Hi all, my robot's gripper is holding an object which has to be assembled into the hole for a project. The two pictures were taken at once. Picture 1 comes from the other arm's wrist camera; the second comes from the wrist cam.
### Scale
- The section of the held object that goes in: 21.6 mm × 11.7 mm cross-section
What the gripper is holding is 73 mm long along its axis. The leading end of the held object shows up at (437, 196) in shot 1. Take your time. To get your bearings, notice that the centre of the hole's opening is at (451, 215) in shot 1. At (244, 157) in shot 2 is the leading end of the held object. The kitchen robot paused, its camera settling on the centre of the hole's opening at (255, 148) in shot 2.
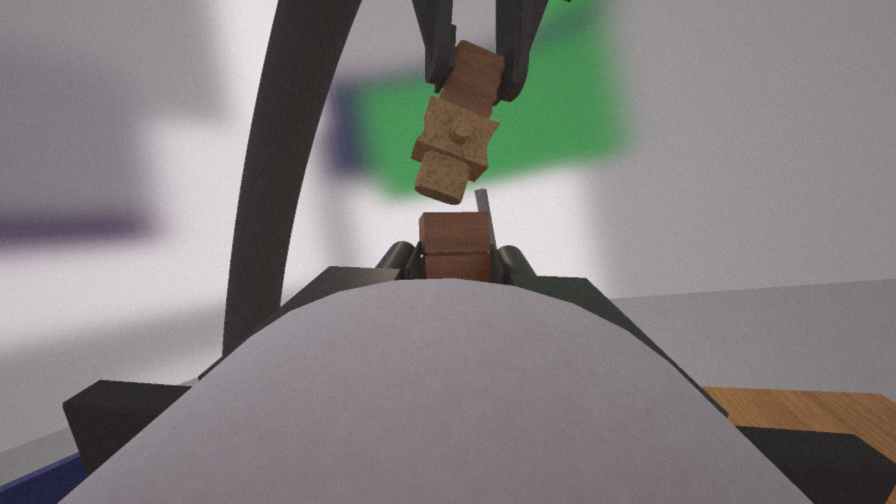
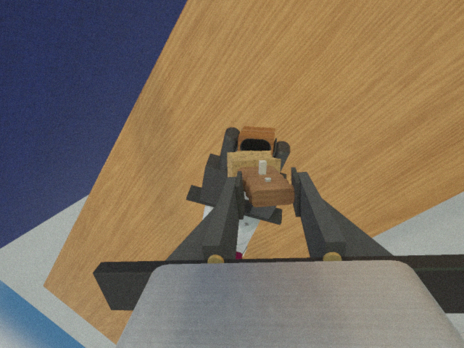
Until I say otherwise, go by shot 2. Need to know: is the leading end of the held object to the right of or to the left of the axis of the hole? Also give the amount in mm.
Left, 5.6 mm

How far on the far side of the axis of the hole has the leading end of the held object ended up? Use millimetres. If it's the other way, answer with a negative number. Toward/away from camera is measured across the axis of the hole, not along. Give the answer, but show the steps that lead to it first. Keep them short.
Shot 2: tip at (244, 157), hole at (255, 148)
Shot 1: tip at (437, 196), hole at (451, 215)
Let g be the gap along the axis, d the offset away from shot 2's camera, and s the offset to the right in shot 2
s ≈ -5.6 mm
In shot 2 it looks 9.6 mm out along the axis: 0.32 g + 0.95 d + 0.04 s = 9.6
In shot 1 it looks 8.6 mm out along the axis: 0.99 g + 0.17 d + 0.01 s = 8.6
Solving: g = 7.4 mm, d = 7.8 mm
So: 7.8

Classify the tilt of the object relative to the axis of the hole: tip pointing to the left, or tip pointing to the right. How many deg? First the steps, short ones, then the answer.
Tip at (244, 157)
50 mm back along its center line: (261, 181)
If it were straight, that would be at (233, 186)
The difference has a component of 25.2 px to the right
At about 1.66 px/mm, that's 25.2 / 1.66 = 15.2 mm
Its rear end leans asin(15.2 / 50) = 18° that way, so its tip points to the left
So: Left, 18 deg

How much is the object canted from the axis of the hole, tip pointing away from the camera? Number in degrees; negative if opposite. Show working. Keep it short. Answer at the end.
Tip at (244, 157)
50 mm back along its center line: (261, 181)
If it were straight, that would be at (233, 186)
The difference has a component of 11.6 px nearer to the camera
At about 1.47 px/mm, that's 11.6 / 1.47 = 7.9 mm
Its rear end leans asin(7.9 / 50) = 9° that way, so its tip points further from the camera
So: 9

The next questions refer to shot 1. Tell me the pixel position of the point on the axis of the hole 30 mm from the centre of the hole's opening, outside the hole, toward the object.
(449, 150)

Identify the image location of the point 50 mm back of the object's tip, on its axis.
(467, 96)

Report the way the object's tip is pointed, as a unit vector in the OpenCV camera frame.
[-0.28, 0.94, -0.19]

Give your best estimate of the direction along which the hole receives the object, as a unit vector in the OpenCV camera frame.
[0.04, 1.00, -0.07]

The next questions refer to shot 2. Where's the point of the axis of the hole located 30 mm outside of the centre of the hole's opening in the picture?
(251, 161)

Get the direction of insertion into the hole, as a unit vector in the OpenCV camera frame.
[0.18, -0.43, 0.88]

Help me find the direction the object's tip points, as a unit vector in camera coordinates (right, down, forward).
[-0.16, -0.38, 0.91]

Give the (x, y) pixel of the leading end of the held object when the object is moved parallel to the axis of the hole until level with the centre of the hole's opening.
(245, 154)

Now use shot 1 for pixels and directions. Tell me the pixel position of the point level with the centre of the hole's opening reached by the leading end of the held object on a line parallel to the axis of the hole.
(438, 213)

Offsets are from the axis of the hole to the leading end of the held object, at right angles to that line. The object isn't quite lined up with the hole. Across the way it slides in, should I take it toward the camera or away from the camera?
away

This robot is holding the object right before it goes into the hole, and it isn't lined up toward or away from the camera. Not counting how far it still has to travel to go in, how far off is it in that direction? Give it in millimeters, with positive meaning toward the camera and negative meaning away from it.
+7.6 mm
